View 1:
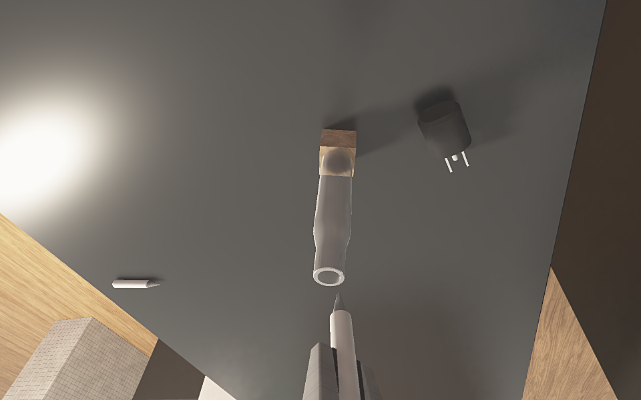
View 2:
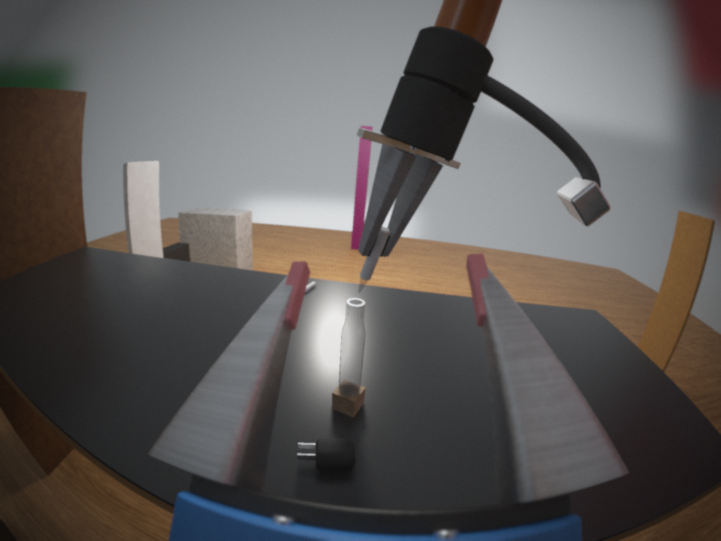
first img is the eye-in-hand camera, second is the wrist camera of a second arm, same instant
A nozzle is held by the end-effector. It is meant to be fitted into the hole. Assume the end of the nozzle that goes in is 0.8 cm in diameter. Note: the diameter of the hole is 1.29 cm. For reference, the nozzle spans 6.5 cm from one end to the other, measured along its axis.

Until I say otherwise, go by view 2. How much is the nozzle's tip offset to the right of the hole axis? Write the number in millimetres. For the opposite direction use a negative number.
2.1
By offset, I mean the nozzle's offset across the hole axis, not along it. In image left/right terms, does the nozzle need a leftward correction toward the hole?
Yes
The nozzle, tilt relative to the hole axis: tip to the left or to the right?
Left
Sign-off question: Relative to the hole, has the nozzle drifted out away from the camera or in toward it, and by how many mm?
In toward the camera, 7.2 mm
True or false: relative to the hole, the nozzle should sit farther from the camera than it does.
True
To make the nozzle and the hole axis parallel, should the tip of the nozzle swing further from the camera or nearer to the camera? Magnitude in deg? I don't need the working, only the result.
Nearer, 11°
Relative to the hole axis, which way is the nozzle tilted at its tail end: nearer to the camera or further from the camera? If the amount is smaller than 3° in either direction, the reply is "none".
Nearer
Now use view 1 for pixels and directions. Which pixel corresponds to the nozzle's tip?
x=338, y=293
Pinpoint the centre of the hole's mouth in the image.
x=328, y=277
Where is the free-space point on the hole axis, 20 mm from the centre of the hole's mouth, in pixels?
x=326, y=309
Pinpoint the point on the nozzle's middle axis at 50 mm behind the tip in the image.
x=345, y=378
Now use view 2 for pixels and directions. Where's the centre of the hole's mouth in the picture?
x=355, y=302
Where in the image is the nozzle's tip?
x=358, y=292
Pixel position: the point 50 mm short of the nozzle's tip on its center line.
x=377, y=244
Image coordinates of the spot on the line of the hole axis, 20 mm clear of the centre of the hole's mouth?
x=357, y=282
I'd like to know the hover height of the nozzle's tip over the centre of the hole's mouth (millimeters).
12.9 mm
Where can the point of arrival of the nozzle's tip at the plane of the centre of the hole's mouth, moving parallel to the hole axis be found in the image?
x=357, y=305
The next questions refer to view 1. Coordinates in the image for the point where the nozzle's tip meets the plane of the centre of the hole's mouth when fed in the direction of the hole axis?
x=339, y=273
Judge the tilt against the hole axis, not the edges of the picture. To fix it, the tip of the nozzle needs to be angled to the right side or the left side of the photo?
It needs to be angled to the right side.
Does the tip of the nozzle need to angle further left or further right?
Further right
